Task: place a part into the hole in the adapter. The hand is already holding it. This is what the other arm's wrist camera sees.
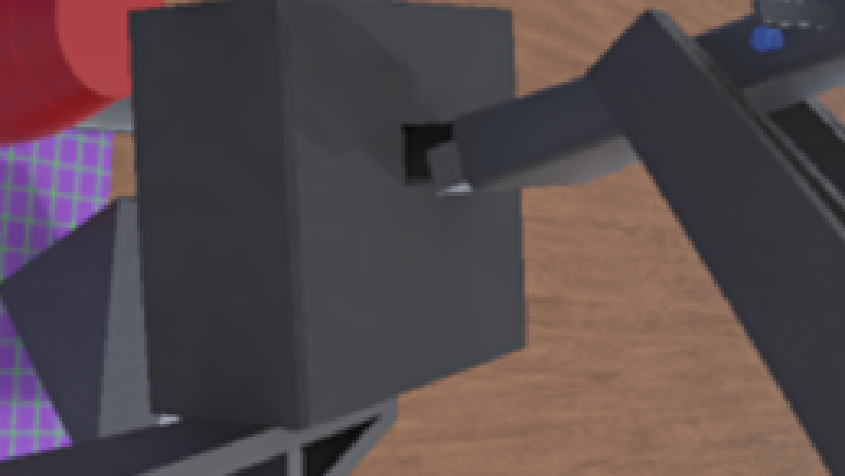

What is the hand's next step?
Tilt the part's back end 14.1° down in the image and 13.9° away from the camera, pivoting on its leading end. Twist it 3.2° counterclockwise, as seen from its back end. Shift the part 0.19 cm up in the image and 0.19 cm towards the camera. Then guide it straight in.
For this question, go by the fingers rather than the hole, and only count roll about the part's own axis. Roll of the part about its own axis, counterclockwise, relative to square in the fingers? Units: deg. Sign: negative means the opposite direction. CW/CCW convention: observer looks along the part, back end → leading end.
-1.7
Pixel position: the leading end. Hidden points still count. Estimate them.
[470, 170]
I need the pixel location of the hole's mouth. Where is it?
[438, 151]
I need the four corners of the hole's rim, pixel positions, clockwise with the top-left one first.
[401, 124], [470, 119], [473, 176], [404, 186]
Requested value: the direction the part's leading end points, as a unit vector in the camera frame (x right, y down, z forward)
[-0.65, 0.26, 0.72]
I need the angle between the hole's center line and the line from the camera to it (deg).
59.3
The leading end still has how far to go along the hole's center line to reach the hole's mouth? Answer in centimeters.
0.24 cm
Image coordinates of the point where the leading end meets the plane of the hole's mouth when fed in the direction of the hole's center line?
[449, 171]
